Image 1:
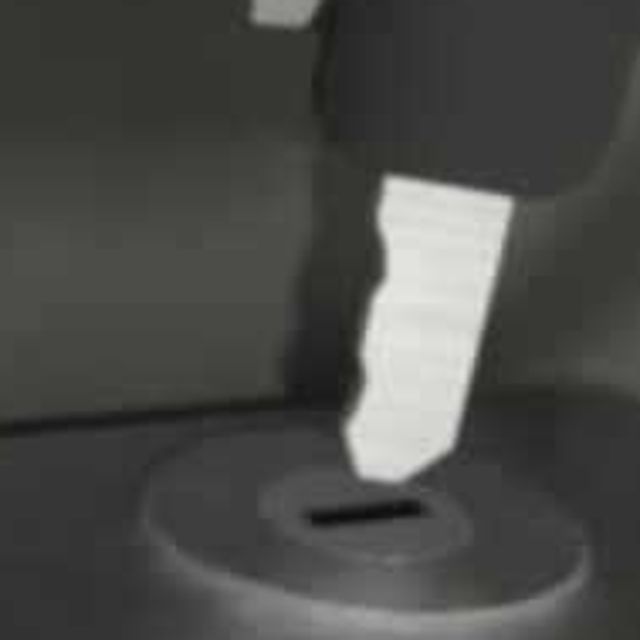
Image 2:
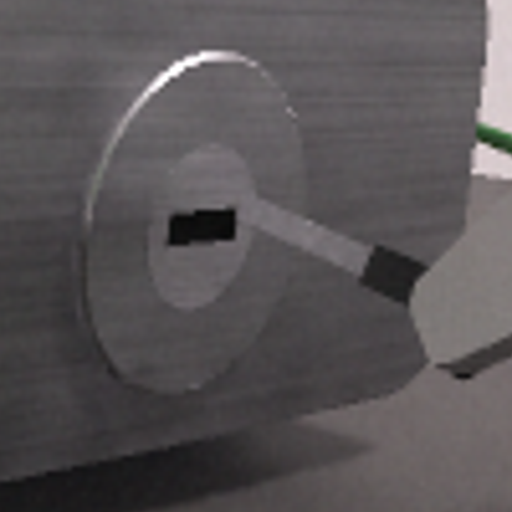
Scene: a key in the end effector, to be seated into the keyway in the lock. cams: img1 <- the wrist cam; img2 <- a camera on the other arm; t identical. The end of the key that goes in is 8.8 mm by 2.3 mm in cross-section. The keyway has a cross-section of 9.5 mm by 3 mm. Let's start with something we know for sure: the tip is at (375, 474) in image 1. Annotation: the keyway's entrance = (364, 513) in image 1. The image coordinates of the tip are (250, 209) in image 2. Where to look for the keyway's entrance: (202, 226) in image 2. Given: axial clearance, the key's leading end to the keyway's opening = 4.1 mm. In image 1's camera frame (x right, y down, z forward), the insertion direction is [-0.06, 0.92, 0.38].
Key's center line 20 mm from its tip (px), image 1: (443, 189)
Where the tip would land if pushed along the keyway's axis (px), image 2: (214, 200)
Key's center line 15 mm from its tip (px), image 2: (369, 263)
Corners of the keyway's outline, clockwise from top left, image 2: (170, 213), (238, 207), (234, 239), (166, 247)
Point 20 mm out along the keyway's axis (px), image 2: (390, 273)

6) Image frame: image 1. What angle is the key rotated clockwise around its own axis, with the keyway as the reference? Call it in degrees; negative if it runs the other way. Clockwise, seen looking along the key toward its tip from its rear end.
+18

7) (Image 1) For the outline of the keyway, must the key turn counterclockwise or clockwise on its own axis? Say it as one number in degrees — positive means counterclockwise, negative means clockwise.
+18
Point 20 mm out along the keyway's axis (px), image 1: (403, 243)

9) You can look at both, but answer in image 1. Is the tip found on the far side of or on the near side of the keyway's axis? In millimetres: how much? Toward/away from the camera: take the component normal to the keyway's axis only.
2.6 mm to the near side

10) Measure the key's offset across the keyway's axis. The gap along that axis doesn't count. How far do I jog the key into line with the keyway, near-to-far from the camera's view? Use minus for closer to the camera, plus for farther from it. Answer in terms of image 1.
+2.6 mm
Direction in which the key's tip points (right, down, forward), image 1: [-0.18, 0.96, 0.22]
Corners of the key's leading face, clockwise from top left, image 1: (352, 467), (389, 473), (398, 482), (360, 476)
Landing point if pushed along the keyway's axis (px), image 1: (367, 528)

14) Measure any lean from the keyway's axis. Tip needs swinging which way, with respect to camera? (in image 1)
Away from the camera.

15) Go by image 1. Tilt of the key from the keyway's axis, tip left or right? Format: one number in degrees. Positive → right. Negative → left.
-5
